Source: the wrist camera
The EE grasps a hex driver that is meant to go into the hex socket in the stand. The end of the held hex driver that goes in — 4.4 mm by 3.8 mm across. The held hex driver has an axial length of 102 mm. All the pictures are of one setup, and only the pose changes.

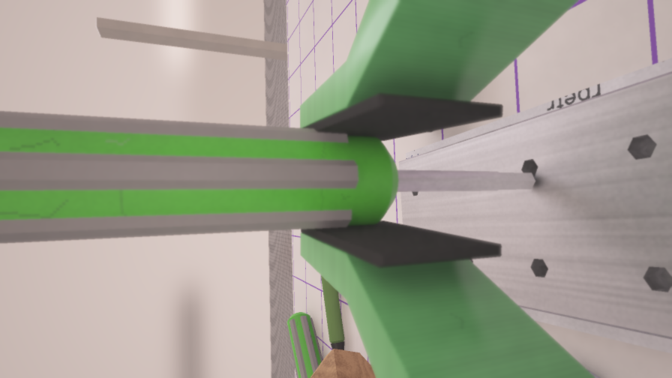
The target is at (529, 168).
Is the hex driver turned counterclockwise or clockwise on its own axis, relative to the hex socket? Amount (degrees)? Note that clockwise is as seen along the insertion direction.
clockwise, 7 degrees

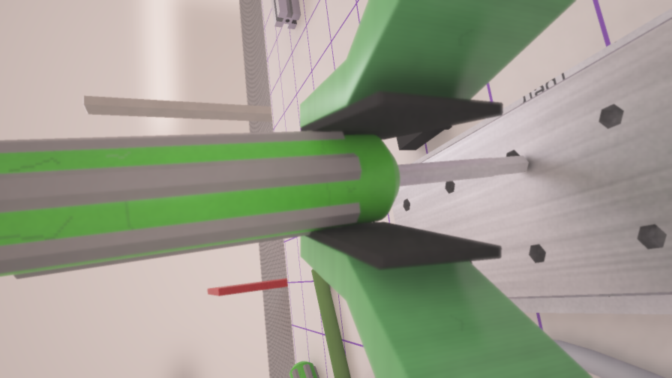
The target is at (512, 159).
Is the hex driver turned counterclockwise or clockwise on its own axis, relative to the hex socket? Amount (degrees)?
clockwise, 7 degrees

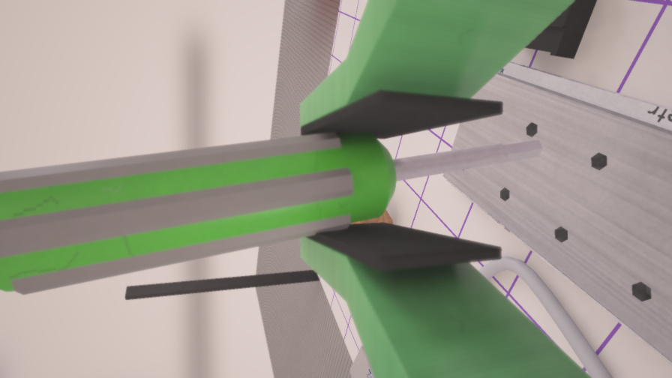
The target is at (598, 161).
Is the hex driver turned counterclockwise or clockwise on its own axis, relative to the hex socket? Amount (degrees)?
counterclockwise, 18 degrees

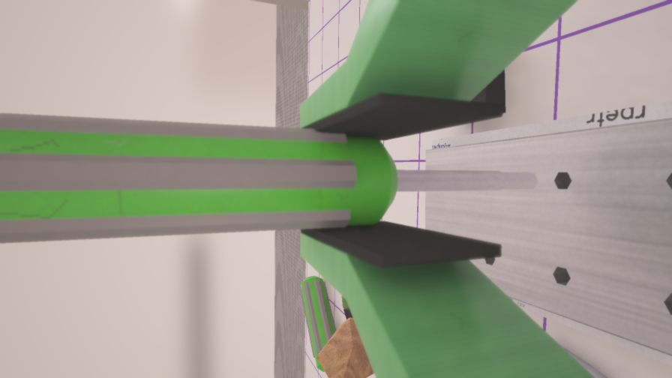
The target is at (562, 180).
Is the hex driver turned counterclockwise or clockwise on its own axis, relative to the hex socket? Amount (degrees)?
0 degrees

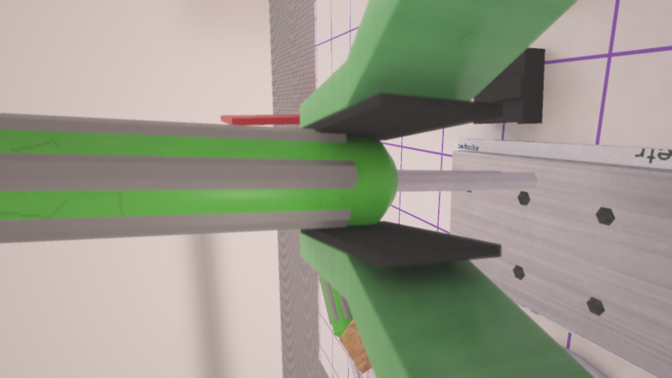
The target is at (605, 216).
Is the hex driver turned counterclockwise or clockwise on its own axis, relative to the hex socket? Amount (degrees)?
counterclockwise, 8 degrees

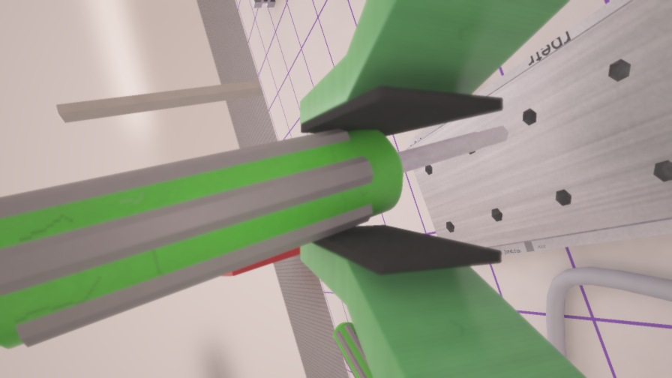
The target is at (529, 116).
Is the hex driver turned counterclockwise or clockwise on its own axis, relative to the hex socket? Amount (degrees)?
clockwise, 14 degrees

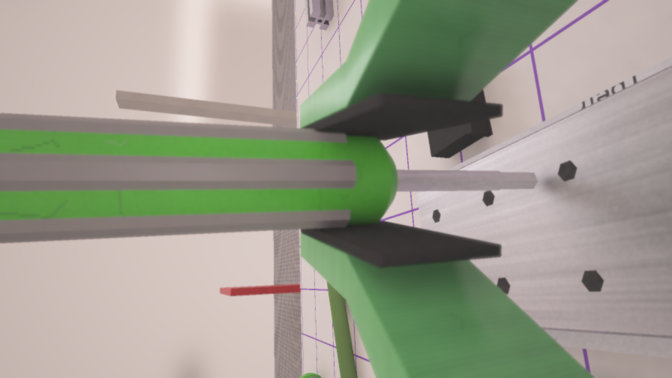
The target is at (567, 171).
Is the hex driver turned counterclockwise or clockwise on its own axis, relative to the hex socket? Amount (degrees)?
clockwise, 17 degrees
